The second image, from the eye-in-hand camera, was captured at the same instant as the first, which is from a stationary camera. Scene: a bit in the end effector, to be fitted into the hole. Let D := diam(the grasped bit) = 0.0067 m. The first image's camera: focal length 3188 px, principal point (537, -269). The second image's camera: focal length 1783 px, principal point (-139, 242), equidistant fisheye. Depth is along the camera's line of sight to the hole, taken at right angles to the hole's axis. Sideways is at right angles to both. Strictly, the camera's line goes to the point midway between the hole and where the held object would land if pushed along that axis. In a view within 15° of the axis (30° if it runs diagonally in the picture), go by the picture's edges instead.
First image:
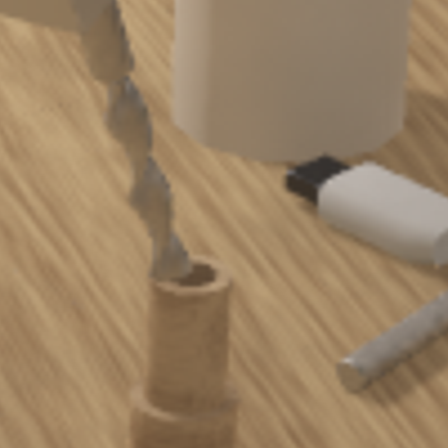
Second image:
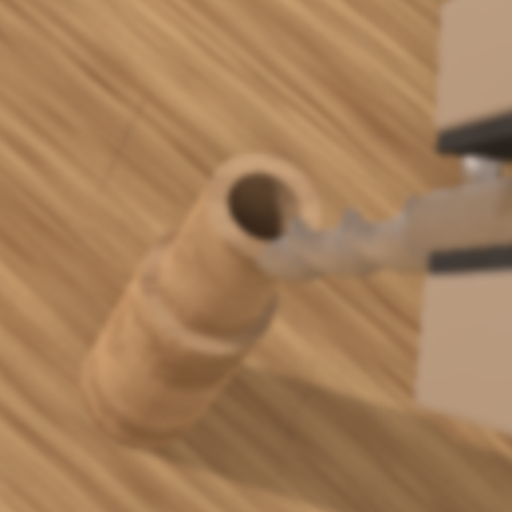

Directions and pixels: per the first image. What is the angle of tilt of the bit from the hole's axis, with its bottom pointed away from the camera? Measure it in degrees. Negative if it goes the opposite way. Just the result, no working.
+20

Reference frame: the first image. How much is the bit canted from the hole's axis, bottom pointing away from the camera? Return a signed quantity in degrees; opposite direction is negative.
+20

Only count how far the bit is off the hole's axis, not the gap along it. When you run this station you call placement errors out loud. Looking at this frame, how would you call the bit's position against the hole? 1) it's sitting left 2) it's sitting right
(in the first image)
1

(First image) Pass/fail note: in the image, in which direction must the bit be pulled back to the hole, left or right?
Right

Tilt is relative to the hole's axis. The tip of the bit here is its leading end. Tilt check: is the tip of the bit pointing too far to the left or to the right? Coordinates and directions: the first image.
right

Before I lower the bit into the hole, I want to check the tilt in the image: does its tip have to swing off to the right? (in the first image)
No

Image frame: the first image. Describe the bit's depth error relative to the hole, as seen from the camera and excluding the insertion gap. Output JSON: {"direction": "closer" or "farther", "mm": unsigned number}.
{"direction": "closer", "mm": 6.5}
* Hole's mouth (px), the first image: (190, 274)
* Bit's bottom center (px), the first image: (171, 272)
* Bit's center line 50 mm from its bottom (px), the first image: (105, 44)
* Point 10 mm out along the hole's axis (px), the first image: (193, 217)
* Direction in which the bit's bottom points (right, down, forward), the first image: [0.12, 0.78, 0.62]
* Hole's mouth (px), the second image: (264, 206)
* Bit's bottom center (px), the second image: (284, 251)
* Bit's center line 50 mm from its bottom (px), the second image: (462, 228)
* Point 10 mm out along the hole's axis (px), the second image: (293, 163)
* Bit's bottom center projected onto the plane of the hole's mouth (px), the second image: (273, 265)
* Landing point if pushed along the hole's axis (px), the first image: (170, 293)

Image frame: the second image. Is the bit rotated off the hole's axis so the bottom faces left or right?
Left

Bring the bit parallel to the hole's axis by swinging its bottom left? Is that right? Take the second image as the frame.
No

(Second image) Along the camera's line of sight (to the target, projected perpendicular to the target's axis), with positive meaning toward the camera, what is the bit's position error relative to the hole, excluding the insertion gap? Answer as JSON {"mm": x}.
{"mm": 5.6}

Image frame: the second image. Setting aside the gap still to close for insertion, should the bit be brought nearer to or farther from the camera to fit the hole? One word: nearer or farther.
farther
